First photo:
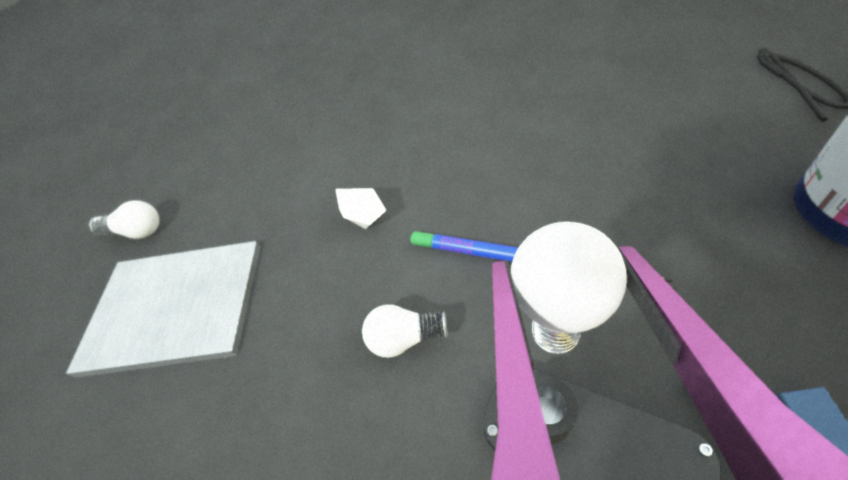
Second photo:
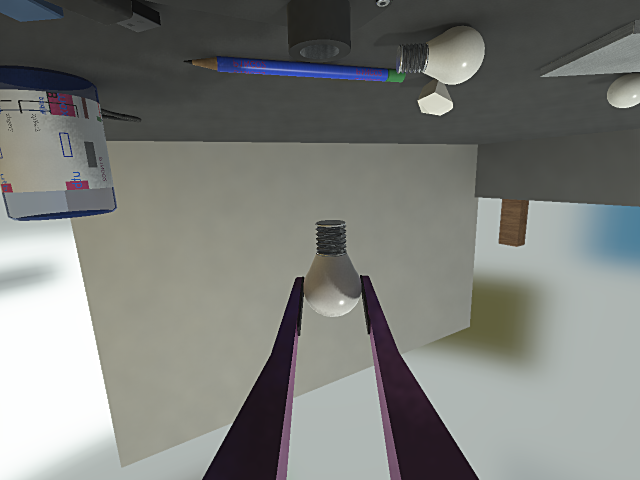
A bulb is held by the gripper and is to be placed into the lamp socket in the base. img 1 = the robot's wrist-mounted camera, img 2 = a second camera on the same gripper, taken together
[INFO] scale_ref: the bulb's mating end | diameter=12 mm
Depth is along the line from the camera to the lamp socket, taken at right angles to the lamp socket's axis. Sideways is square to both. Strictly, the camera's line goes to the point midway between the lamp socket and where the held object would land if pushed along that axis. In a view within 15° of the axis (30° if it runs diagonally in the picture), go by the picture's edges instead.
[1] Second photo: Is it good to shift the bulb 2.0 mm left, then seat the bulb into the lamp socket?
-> Yes. It's already straight, so go ahead.
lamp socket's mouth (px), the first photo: (547, 404)
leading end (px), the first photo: (555, 333)
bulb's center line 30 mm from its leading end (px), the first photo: (568, 266)
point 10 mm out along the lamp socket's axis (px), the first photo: (549, 395)
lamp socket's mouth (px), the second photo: (319, 52)
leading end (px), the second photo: (330, 222)
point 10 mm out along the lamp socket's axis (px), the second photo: (320, 83)
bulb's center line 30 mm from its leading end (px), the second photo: (332, 296)
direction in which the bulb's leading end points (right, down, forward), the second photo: [-0.03, -0.98, -0.22]
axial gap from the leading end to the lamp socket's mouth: 58.5 mm
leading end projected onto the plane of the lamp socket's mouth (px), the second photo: (325, 51)
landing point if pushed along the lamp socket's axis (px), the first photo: (541, 405)
